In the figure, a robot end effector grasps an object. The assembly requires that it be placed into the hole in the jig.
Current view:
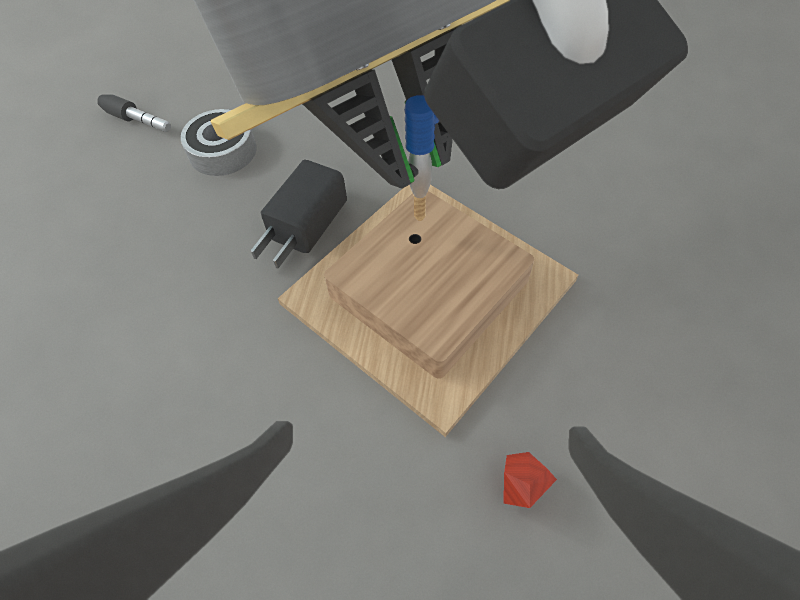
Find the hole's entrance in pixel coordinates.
[415, 238]
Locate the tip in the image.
[419, 218]
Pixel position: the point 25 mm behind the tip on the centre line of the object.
[419, 177]
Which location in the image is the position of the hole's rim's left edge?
[408, 238]
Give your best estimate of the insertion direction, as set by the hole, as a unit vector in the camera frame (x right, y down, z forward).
[0.02, 0.54, 0.84]
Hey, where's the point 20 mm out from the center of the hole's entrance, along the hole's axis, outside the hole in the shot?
[414, 210]
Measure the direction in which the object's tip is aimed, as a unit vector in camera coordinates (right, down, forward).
[0.02, 0.56, 0.83]
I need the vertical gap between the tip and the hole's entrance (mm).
12
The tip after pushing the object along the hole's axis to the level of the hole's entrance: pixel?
[419, 235]
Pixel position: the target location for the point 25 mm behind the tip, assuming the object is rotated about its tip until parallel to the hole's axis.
[420, 178]
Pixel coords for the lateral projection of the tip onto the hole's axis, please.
[414, 221]
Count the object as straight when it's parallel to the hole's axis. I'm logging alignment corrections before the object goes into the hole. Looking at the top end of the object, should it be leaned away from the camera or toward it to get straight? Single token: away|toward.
toward
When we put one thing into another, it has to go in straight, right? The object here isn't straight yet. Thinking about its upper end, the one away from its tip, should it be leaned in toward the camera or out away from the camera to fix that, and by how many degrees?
In toward the camera, 2 degrees.
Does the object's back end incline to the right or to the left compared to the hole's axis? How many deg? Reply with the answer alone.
0 deg
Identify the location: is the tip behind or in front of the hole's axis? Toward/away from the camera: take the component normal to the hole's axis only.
Behind
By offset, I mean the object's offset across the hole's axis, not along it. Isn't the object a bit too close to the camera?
No
